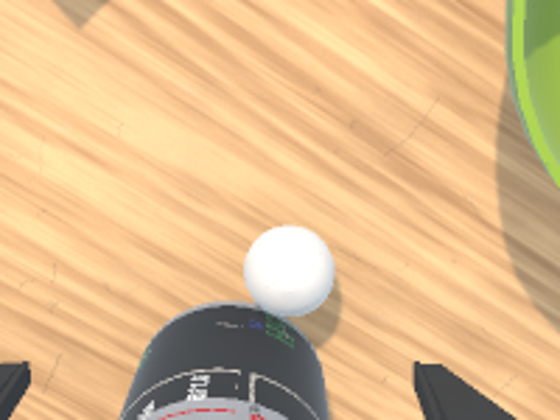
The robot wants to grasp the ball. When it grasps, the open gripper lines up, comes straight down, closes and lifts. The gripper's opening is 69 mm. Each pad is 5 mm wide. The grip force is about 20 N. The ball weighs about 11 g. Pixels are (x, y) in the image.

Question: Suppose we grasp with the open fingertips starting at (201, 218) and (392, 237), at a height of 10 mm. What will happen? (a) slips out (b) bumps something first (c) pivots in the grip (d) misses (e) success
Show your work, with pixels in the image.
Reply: Way in: clear.
The fingers overlap it by 17 mm from their tips.
They meet a corner or a slope.
That's too steep for friction to hold.
Answer: a
